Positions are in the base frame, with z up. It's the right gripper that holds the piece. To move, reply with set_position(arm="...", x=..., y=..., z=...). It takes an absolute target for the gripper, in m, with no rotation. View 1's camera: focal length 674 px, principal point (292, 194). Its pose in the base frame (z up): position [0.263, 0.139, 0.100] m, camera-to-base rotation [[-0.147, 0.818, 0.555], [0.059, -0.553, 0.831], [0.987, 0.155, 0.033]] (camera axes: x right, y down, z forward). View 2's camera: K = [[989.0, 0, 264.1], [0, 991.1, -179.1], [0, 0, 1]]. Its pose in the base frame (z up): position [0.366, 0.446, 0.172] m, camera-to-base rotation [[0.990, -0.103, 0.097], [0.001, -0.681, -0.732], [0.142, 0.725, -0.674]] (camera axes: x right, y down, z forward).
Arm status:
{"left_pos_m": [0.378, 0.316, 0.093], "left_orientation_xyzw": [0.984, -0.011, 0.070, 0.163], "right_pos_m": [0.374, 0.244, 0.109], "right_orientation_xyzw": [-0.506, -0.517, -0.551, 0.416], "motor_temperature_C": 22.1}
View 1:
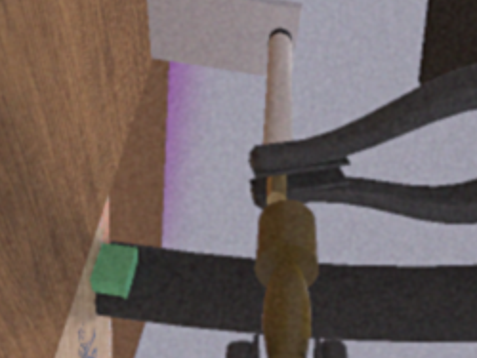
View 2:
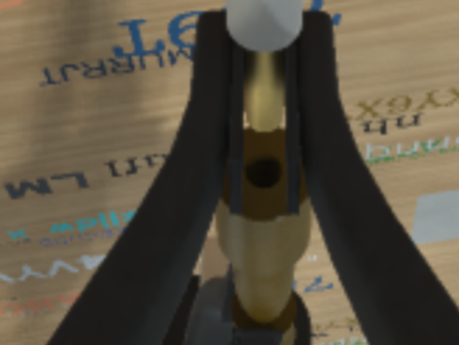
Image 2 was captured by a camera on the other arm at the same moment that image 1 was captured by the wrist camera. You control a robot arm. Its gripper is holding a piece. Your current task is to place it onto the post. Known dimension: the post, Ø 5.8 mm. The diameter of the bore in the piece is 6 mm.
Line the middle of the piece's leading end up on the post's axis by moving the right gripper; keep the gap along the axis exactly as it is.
set_position(arm="right", x=0.375, y=0.244, z=0.106)

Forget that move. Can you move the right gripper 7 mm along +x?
set_position(arm="right", x=0.381, y=0.244, z=0.109)
